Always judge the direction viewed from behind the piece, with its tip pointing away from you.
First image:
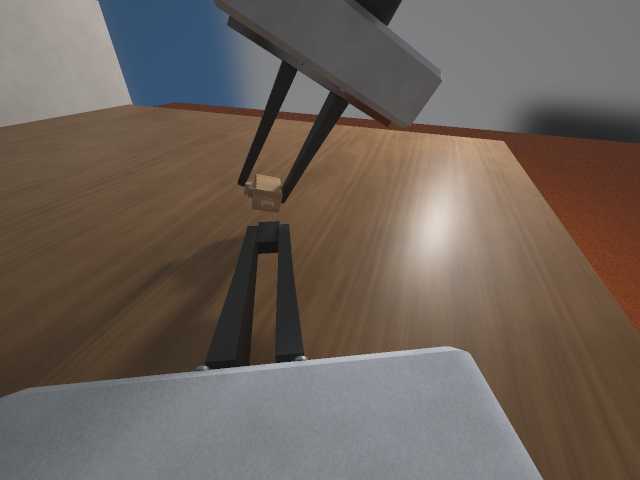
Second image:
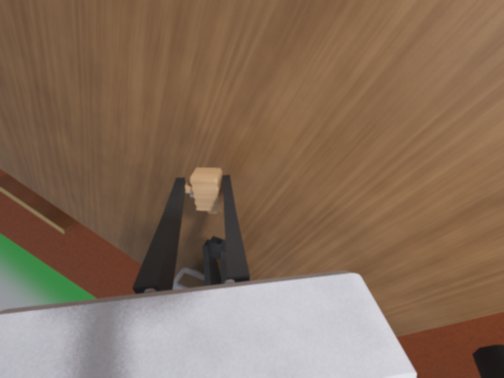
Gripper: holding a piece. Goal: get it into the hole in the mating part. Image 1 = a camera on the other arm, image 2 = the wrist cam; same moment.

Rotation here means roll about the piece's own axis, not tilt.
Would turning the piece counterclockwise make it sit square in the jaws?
Yes
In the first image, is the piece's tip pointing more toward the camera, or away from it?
Toward
